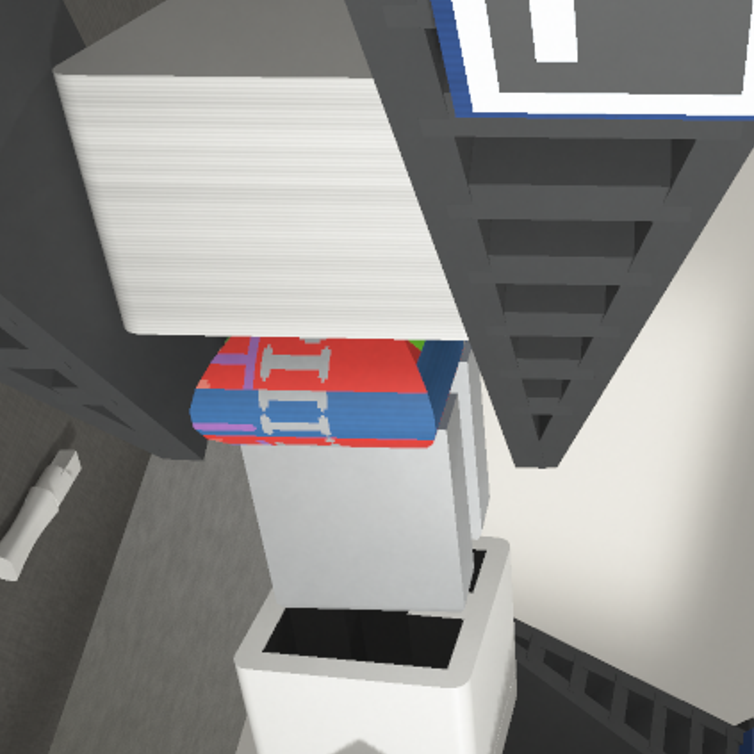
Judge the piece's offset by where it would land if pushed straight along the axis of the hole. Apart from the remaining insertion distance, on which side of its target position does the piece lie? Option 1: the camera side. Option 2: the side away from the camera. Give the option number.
1
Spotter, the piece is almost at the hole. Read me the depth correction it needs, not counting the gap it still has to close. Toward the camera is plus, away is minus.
-4.4 mm
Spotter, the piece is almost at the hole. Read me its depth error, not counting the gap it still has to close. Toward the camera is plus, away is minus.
+4.4 mm
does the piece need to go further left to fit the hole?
yes
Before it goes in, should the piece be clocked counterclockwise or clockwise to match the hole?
clockwise
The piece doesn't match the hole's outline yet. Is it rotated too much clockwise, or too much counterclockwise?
It's rotated too much counterclockwise.
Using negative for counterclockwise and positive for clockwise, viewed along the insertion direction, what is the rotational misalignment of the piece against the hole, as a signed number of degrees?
-4°
